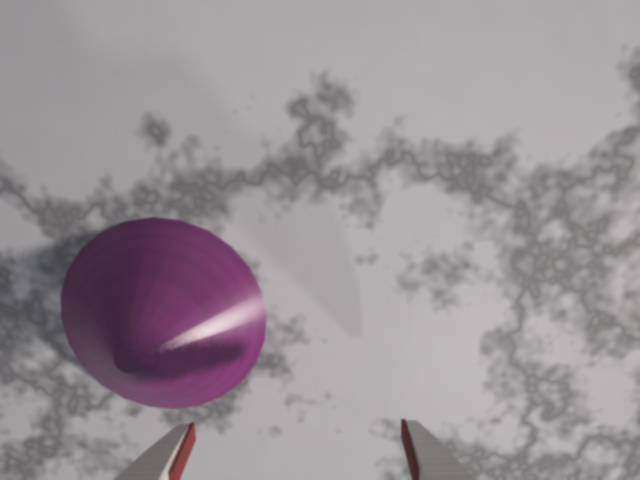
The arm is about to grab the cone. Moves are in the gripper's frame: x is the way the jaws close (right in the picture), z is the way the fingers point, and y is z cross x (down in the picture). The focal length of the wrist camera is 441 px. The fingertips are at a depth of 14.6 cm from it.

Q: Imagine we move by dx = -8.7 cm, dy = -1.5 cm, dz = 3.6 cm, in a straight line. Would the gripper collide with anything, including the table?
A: Yes
